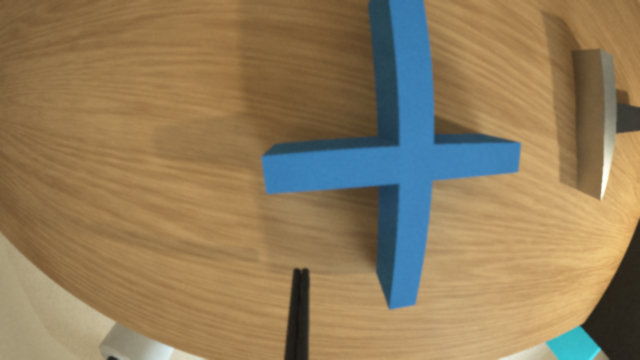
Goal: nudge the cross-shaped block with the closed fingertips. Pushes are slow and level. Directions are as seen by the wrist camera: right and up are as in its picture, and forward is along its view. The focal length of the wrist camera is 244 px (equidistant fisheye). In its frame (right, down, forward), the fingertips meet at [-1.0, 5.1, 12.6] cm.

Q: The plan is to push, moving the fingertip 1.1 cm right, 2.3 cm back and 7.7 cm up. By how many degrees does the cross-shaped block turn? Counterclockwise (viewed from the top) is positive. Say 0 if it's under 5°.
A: -23

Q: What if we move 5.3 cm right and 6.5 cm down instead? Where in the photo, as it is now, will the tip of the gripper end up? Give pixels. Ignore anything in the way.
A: [385, 358]

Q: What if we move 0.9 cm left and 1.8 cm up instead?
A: [285, 241]

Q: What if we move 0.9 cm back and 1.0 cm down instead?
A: [300, 297]
